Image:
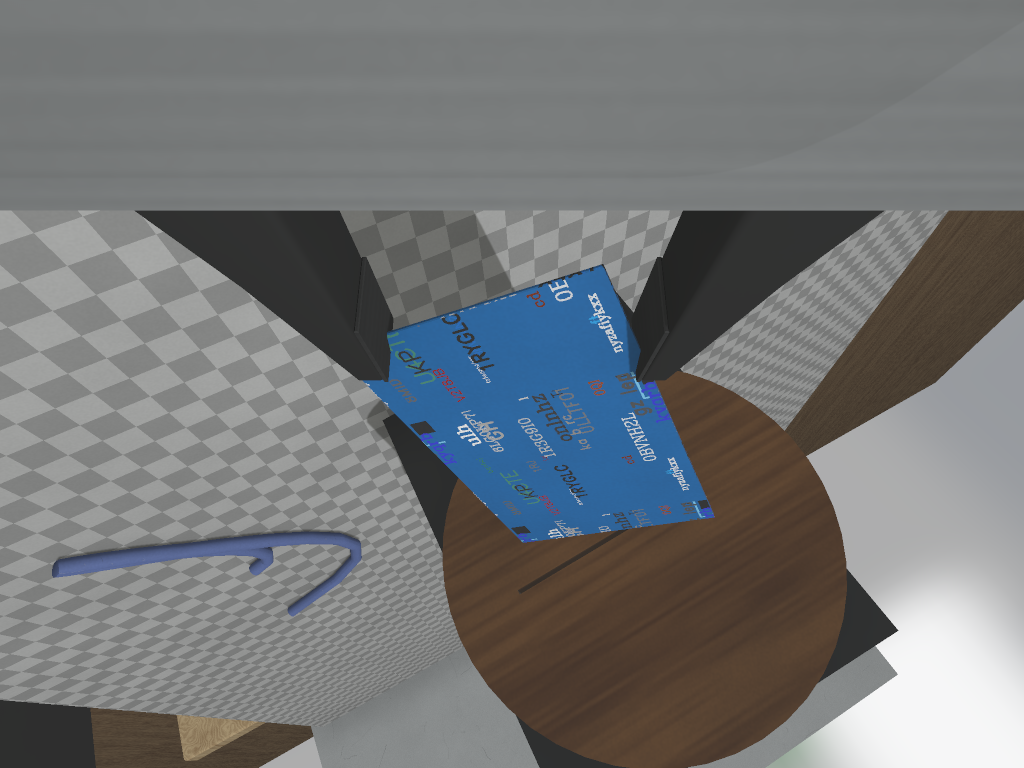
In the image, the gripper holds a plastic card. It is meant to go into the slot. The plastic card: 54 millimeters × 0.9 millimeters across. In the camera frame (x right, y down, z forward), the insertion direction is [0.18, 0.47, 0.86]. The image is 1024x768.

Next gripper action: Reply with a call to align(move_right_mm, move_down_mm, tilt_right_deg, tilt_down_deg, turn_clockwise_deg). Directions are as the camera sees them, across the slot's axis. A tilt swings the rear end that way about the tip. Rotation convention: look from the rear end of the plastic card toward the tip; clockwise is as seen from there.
align(-4.7, 0.4, 16, 13, -29)

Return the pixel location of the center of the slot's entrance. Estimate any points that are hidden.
(598, 544)

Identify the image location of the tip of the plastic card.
(612, 529)

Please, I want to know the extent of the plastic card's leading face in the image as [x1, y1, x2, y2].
[527, 515, 709, 542]

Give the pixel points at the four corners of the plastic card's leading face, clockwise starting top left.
(527, 539), (708, 515), (709, 518), (527, 542)

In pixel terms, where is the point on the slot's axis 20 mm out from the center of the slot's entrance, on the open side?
(594, 527)

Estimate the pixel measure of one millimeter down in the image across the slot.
3.4

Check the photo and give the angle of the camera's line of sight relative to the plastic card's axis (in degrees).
31.4

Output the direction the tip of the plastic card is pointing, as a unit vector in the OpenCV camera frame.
[0.43, 0.61, 0.66]

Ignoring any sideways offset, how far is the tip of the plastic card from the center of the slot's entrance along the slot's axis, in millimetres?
Unclear when looking along the axis: about 1 to 20 mm. A side view would help.

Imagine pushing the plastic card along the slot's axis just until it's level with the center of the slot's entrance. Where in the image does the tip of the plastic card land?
(614, 542)
